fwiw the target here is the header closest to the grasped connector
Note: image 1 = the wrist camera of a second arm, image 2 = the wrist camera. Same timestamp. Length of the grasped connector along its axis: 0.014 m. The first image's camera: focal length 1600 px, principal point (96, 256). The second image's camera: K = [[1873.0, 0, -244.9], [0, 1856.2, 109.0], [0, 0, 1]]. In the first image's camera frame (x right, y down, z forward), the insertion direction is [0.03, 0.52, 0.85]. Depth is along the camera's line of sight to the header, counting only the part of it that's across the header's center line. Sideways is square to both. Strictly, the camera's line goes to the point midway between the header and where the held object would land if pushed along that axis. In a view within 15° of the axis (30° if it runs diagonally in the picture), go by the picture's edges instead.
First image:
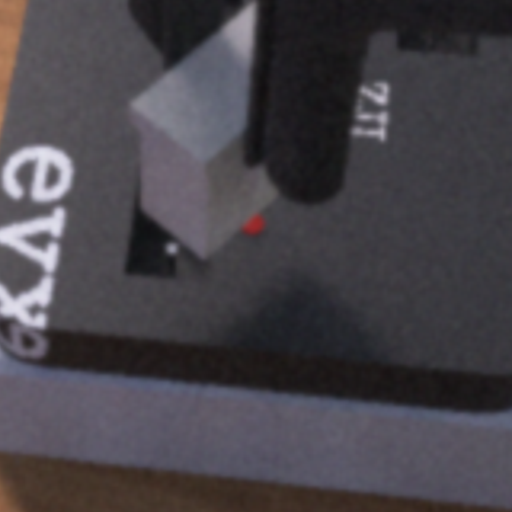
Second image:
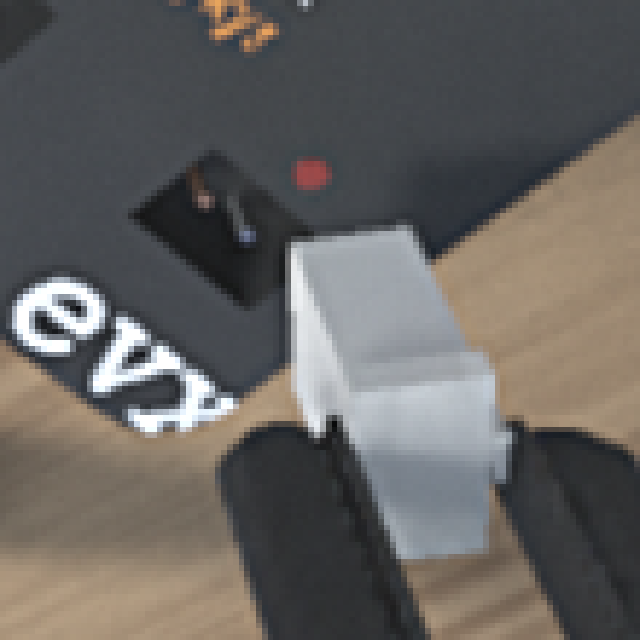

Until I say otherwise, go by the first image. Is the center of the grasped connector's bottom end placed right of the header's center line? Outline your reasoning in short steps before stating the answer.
Leading end at (223, 191), header at (175, 218)
Gap along the axis ≈ 8.9 mm
Pushed straight in, it lands at (219, 252)
Its miss has a component of 45.8 px right
Scale that way ≈ 12.05 px/mm
Offset = 45.8 / 12.05 = 3.8 mm
Final answer: yes

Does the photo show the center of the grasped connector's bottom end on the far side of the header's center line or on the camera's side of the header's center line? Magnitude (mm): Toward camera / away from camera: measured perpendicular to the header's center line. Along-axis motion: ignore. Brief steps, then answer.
The first image: leading end at (223, 191), header at (175, 218)
The second image: leading end at (348, 307), header at (231, 232)
Let g be the gap along the axis, d the offset away from the first image's camera, and s the offset to the right in the first image
s ≈ 3.8 mm
In the first image it looks 2.1 mm out along the axis: 0.54 g + 0.84 d - 0.02 s = 2.1
In the second image it looks 6.4 mm out along the axis: 0.63 g - 0.68 d - 0.37 s = 6.4
Solving: g = 9.0 mm, d = -3.2 mm
Final answer: 3.2 mm to the camera's side

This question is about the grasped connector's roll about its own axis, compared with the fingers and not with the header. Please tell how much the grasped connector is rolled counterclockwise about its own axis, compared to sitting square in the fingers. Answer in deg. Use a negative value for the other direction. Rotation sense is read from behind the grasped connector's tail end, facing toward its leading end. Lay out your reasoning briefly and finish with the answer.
Across its leading end, its midline runs from (192, 167) to (255, 216)
Square in the fingers, that would run from (198, 162) to (248, 221)
So it's rolled about 12° counterclockwise
Final answer: 12

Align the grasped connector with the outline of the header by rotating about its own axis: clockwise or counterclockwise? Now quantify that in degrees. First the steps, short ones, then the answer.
Across its leading end, its midline runs from (192, 167) to (255, 216)
Matched to the header, that would run from (180, 187) to (266, 195)
So it's rolled about 38° clockwise
Final answer: 38° counterclockwise

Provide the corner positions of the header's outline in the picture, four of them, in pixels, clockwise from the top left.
(141, 156), (224, 164), (210, 282), (123, 274)

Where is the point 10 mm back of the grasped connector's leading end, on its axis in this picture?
(228, 115)

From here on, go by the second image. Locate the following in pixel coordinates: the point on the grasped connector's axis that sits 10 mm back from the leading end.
(397, 421)

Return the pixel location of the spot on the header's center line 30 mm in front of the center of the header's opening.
(363, 586)

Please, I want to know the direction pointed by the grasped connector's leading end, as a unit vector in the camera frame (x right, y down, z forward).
[-0.01, -0.54, 0.84]

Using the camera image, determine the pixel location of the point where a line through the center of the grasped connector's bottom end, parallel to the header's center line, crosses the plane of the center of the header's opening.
(309, 219)
